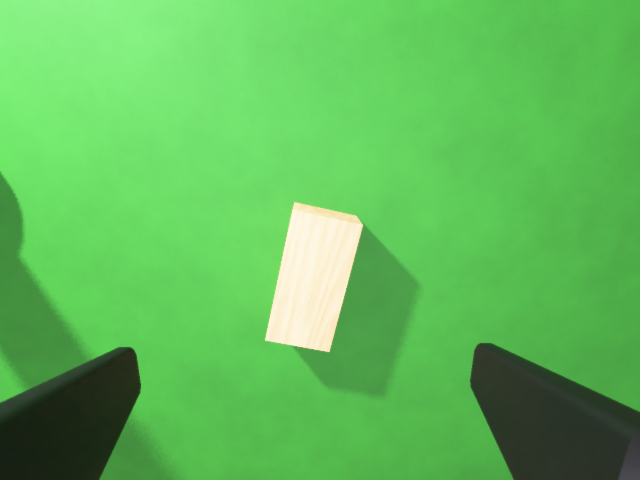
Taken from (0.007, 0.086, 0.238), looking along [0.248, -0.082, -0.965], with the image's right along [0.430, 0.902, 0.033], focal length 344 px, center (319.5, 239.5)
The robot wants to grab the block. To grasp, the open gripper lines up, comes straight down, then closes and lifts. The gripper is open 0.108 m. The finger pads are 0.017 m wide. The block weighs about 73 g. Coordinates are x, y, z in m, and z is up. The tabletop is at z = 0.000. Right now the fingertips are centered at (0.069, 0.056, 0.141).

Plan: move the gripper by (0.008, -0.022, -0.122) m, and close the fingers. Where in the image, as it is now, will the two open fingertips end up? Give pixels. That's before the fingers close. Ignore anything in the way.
(203, 279) and (363, 278)

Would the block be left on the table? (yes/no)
no
